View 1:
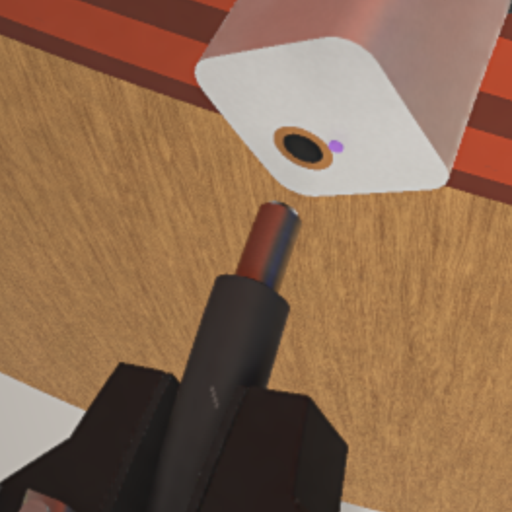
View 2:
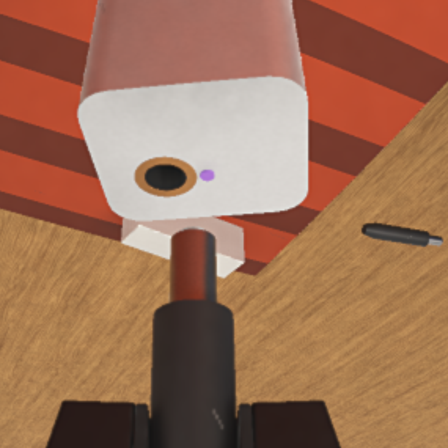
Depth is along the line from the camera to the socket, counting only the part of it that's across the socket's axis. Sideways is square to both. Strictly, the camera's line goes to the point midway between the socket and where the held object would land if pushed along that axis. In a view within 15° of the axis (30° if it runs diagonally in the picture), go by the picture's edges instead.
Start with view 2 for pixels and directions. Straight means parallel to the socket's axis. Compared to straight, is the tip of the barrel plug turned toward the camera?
Yes

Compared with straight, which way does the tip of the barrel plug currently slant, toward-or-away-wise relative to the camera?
Toward the camera

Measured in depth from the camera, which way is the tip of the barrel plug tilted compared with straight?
Toward the camera

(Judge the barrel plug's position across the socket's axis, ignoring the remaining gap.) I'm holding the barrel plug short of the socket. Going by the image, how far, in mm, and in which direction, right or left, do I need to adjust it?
4 mm, left

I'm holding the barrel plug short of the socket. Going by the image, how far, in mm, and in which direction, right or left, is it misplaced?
4 mm, right

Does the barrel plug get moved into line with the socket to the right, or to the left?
left

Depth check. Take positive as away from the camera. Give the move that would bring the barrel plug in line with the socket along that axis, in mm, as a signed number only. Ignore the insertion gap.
+3

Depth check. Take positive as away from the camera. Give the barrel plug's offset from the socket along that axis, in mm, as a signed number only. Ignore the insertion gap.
-3

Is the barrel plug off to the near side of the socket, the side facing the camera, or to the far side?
near
